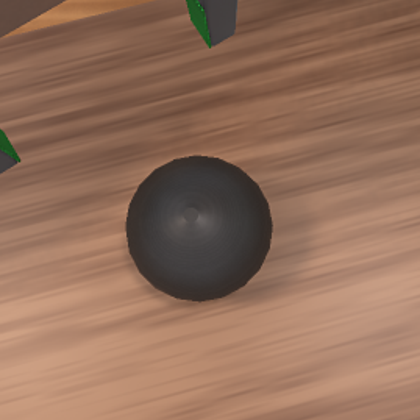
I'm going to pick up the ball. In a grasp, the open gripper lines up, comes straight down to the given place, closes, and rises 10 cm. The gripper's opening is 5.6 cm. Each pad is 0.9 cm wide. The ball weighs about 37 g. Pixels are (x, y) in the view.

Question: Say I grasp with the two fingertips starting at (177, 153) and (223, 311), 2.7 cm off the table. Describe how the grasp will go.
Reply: It's held firmly, and lifts cleanly.
